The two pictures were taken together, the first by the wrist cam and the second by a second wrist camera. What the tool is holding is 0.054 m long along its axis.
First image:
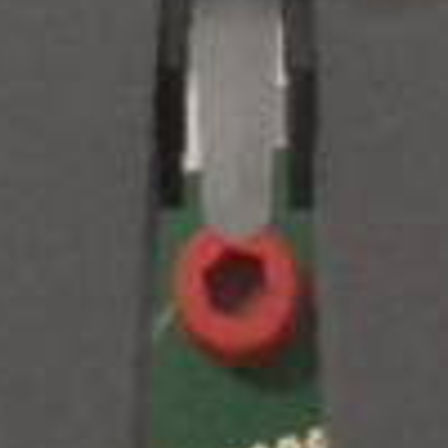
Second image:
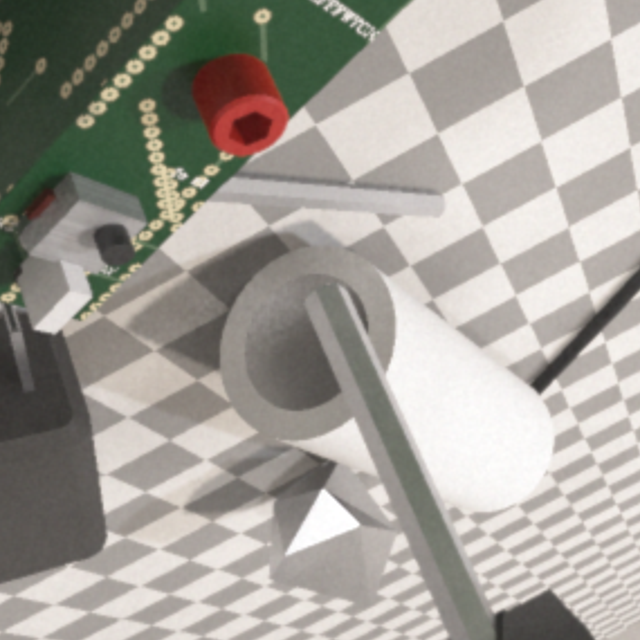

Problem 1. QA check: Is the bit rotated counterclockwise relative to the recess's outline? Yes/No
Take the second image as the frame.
No
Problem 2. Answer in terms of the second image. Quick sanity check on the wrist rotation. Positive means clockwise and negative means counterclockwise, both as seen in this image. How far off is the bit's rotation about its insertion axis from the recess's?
14°
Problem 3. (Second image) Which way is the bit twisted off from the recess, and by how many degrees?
Clockwise, 14°
